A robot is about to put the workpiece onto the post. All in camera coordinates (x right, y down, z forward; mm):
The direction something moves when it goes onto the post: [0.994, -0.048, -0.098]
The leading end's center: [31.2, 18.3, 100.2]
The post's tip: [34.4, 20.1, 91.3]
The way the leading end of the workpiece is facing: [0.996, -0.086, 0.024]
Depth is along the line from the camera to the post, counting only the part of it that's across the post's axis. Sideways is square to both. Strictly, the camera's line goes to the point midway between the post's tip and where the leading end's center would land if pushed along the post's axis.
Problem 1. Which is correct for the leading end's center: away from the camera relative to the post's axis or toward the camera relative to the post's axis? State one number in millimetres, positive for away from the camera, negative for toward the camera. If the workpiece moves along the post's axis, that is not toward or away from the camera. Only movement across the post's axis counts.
8.0
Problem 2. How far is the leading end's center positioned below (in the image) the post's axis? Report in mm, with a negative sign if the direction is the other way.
-3.7
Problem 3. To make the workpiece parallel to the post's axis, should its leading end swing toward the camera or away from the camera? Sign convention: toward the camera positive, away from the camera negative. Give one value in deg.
6
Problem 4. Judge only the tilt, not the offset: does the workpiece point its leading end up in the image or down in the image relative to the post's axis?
Up
